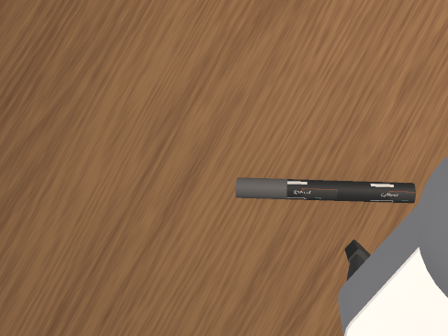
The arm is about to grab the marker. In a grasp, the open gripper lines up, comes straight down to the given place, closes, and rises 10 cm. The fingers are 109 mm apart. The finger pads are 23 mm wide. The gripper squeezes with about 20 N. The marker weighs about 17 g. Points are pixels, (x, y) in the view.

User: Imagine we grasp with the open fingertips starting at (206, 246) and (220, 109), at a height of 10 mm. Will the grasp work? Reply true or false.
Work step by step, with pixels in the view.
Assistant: Way in: clear.
Between the pads: nothing. They close 8 mm to the side of it.
Answer: false
